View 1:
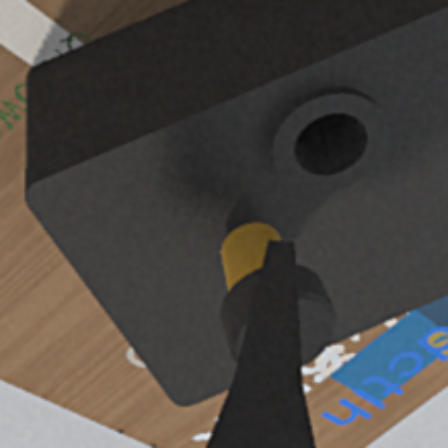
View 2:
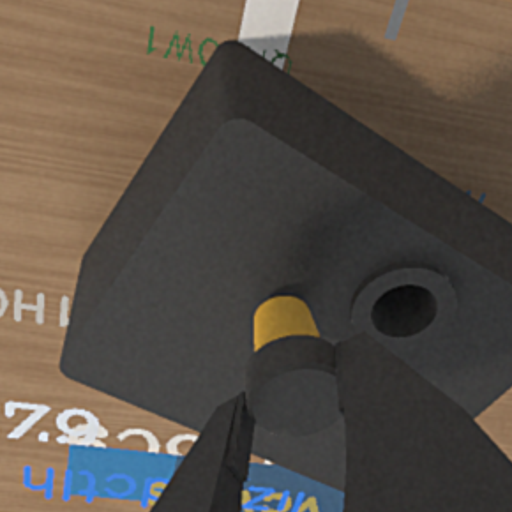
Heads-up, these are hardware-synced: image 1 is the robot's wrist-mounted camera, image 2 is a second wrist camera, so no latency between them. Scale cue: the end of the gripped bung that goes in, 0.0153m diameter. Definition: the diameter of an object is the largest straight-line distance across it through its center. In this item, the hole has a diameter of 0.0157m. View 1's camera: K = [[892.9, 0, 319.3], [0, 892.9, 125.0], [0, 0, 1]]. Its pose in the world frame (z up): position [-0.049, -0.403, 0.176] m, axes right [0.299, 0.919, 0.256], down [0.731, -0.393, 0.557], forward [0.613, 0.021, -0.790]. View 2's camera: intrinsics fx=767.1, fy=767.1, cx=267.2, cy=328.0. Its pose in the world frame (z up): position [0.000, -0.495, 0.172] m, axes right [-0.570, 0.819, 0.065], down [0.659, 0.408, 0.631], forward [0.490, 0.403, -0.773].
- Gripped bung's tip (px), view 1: (251, 247)
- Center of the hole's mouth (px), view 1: (331, 145)
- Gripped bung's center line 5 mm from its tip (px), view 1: (256, 262)
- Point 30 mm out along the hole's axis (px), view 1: (376, 241)
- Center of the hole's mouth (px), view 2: (404, 311)
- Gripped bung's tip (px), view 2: (282, 318)
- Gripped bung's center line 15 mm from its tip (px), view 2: (291, 363)
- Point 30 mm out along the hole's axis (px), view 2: (434, 402)
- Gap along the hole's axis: 1.9 mm
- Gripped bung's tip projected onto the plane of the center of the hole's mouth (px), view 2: (281, 313)
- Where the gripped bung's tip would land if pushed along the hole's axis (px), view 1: (249, 241)
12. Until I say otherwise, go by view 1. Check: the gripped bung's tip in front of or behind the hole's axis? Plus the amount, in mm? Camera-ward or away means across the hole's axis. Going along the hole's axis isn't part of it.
17.1 mm behind
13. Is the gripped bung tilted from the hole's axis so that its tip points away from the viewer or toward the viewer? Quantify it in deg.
1 degree away
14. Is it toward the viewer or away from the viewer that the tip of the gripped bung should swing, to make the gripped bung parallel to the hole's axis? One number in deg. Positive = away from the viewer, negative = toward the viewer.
-1
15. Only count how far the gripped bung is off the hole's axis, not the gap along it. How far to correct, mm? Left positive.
-23.1 mm
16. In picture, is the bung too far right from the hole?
No
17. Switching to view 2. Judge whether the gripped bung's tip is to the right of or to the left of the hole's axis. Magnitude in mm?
27.7 mm left
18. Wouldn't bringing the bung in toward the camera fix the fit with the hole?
No
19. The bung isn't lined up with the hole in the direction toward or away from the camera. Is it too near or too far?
Too near
